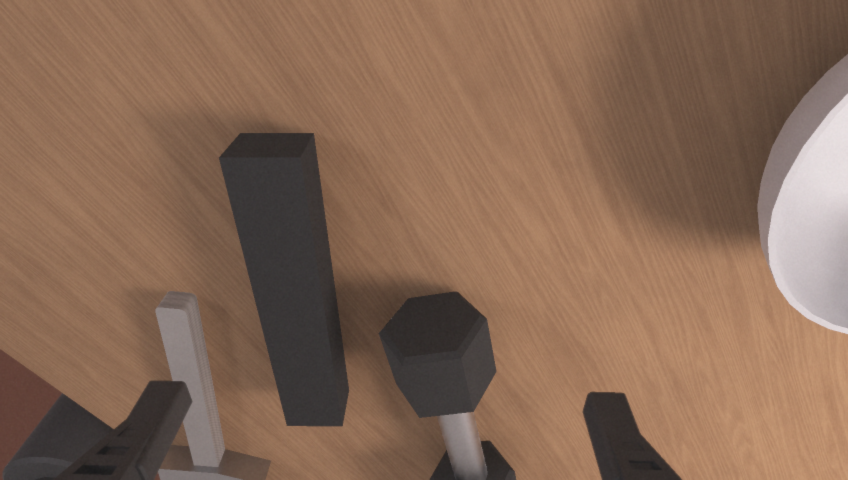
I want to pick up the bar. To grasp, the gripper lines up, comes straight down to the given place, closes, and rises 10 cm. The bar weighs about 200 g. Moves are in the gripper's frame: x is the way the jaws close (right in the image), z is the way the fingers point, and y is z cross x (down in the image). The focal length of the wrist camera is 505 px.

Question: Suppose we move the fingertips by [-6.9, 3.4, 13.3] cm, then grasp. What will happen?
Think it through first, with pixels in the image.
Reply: Open fingertips: [179, 222] and [371, 227]
Their height above the table: 2.4 cm
Way in: clear.
The fingers overlap it by 0.6 cm from their tips.
Width at the pads: 3.6 cm
Once gripped, the pads press on it head-on.
Weight: about 200 g
Center of mass: [298, 299], 5.7 cm horizontally from the middle of where it's gripped
The pads can hold that.
Answer: It's held firmly, and lifts cleanly.

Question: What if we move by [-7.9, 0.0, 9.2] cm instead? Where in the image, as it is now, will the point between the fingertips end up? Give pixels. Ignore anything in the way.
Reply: [209, 206]

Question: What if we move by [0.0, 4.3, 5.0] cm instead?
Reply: [400, 365]
